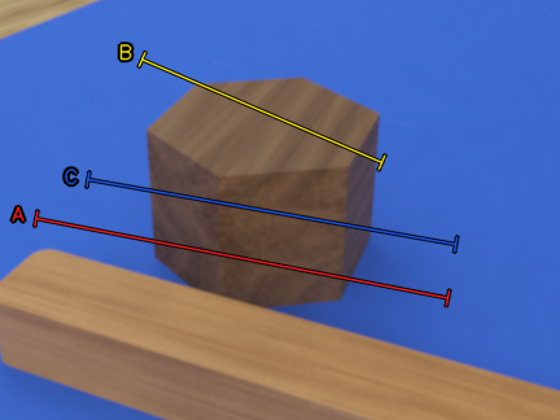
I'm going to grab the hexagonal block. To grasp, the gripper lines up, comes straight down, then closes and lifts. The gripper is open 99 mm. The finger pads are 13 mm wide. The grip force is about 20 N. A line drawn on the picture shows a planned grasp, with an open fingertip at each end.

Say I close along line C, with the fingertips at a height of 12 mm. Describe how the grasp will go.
It's held firmly, and lifts cleanly.
